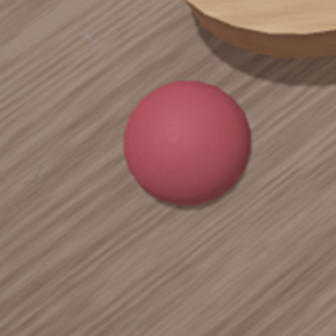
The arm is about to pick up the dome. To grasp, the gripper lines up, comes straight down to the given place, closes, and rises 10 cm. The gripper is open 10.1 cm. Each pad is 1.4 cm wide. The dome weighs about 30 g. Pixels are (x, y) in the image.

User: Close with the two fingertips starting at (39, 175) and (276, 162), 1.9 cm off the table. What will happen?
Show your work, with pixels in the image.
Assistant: Way in: clear.
The fingers overlap it by 0.9 cm from their tips.
They meet a corner or a slope.
That's too steep for friction to hold.
Answer: It slips out of the fingers as they lift.
